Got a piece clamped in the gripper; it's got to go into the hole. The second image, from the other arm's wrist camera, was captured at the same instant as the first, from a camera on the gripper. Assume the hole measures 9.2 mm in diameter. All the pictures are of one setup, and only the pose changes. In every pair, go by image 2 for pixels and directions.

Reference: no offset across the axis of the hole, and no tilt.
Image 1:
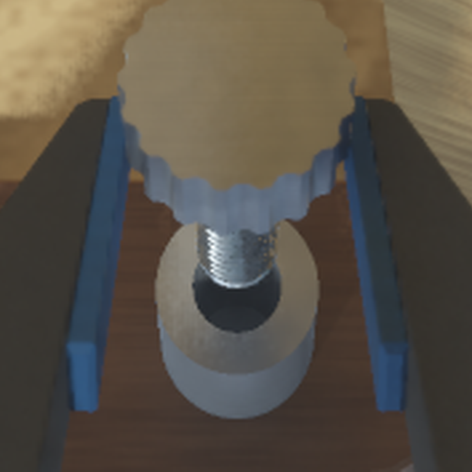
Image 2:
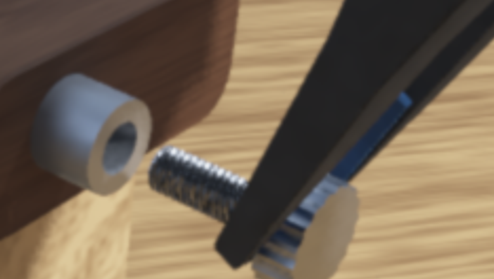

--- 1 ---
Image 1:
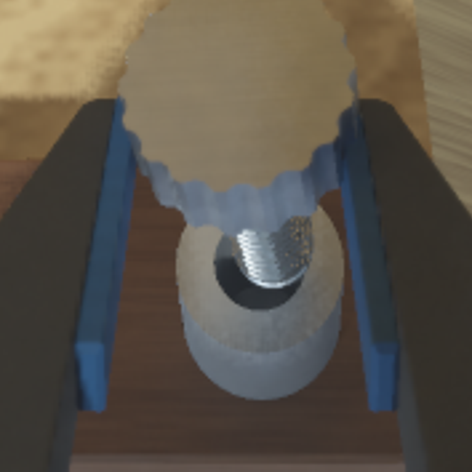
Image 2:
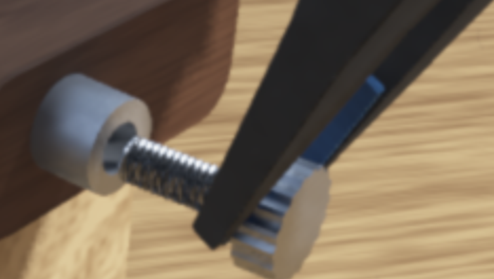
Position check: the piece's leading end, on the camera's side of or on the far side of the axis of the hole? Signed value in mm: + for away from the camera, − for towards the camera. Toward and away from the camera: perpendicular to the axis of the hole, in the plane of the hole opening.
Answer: -1.2
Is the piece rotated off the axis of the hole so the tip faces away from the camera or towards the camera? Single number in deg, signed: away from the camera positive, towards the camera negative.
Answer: -4
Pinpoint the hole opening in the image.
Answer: (119, 148)
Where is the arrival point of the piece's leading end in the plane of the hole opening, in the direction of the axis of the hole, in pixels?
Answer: (114, 151)

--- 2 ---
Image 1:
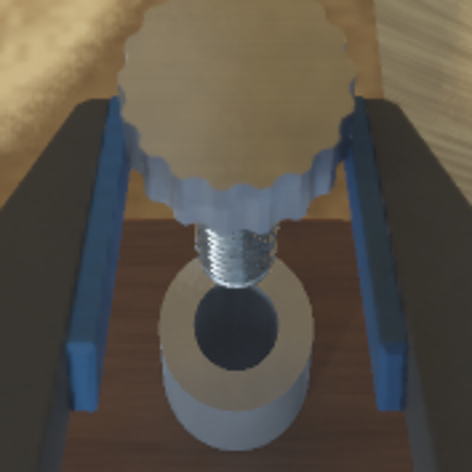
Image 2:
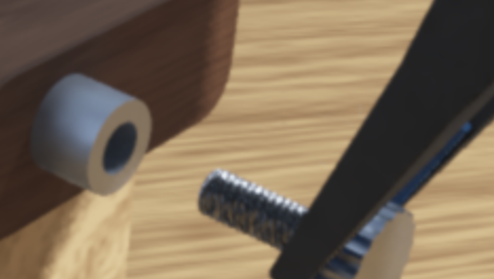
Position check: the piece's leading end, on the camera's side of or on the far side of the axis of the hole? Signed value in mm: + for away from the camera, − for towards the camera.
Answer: -0.1
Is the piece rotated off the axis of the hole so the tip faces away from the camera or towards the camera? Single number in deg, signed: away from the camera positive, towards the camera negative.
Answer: 0
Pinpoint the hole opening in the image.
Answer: (119, 148)
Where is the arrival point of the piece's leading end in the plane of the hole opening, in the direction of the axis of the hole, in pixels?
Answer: (119, 148)
